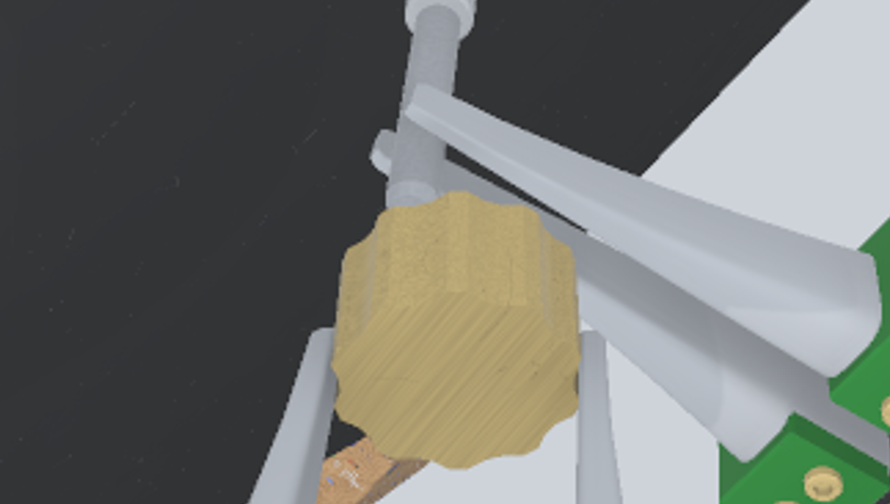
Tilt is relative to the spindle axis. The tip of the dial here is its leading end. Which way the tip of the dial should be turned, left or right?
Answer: It should be turned to the right.
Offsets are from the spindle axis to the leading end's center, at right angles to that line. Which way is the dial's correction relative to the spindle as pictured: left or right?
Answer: Left
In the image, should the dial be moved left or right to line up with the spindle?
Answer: Left
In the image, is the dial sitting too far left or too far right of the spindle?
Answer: Right
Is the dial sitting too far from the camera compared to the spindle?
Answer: No
